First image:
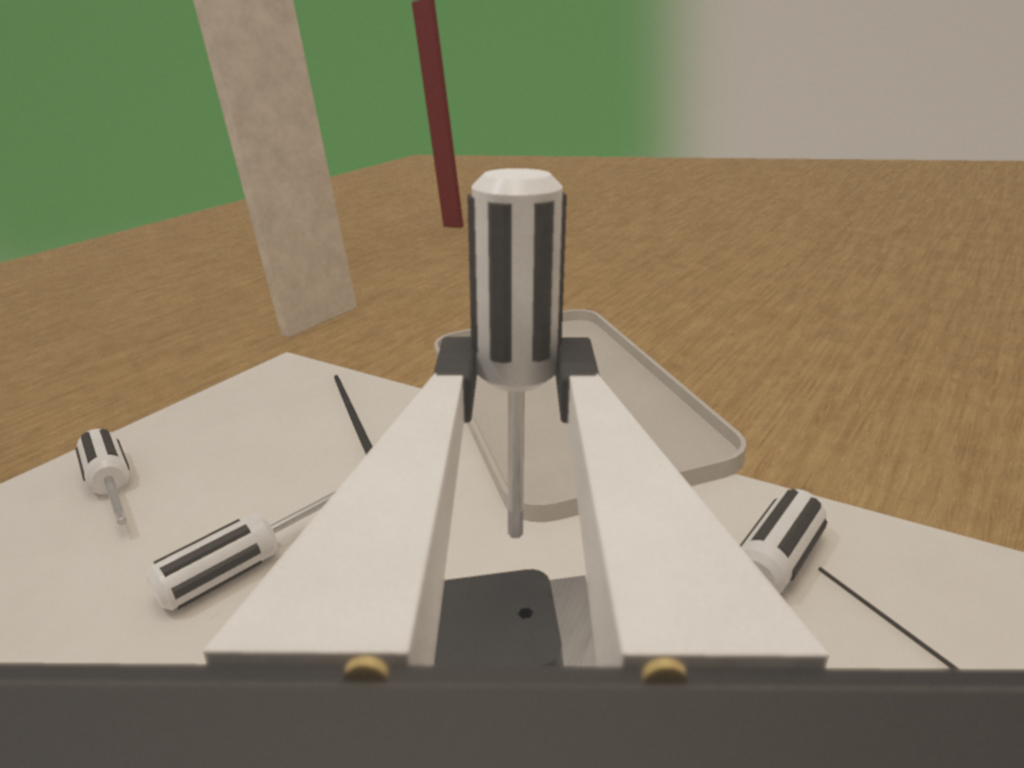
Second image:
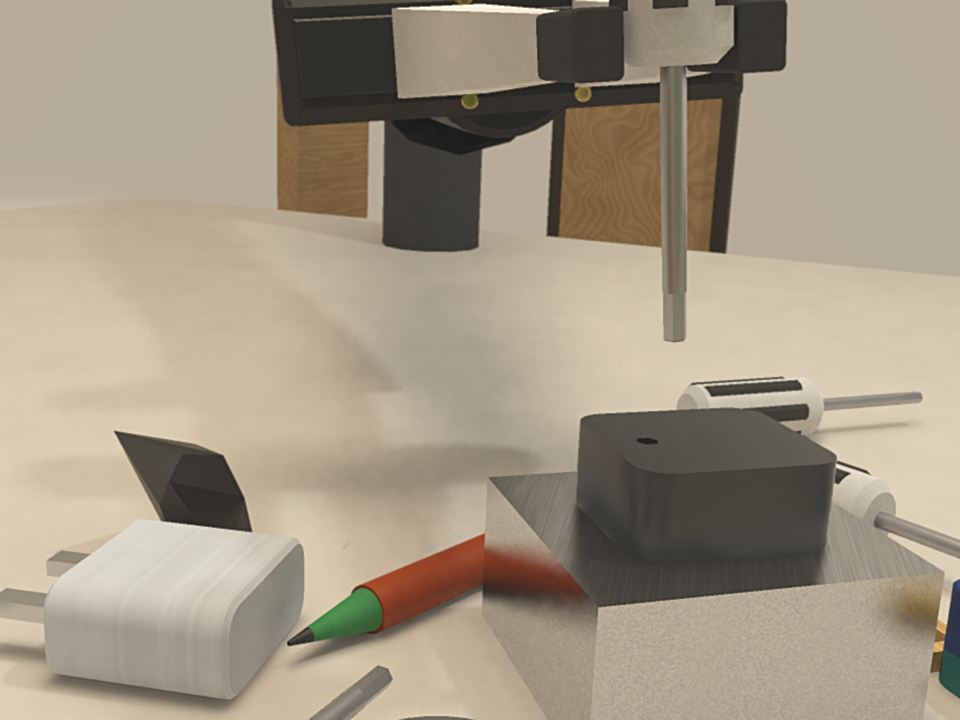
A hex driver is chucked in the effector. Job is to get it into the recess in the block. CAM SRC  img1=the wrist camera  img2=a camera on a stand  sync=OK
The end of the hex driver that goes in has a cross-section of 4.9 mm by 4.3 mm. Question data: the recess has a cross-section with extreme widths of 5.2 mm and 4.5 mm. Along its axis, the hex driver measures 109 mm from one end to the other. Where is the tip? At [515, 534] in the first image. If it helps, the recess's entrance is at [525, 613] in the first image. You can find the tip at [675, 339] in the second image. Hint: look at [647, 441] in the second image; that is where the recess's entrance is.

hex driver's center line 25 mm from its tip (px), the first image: [515, 466]
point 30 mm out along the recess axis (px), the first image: [516, 537]
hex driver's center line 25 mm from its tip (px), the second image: [674, 216]
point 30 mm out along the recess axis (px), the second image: [658, 303]
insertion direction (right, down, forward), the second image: [-0.04, 0.97, 0.24]
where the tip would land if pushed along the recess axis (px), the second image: [665, 454]
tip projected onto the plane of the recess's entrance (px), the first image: [522, 593]

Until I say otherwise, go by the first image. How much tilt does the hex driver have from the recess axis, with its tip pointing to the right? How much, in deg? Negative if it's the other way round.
-5.7

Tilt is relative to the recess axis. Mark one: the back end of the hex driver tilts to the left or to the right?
right

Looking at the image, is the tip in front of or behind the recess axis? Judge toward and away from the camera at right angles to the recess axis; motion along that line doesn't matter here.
behind

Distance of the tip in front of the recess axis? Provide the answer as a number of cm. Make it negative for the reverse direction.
-0.88

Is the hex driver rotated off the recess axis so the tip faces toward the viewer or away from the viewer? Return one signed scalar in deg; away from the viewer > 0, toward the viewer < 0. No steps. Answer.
-0.3

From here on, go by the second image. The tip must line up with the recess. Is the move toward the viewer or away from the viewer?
away

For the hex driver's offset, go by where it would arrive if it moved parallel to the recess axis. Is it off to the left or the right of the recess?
right

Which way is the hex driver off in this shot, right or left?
It's off to the right.
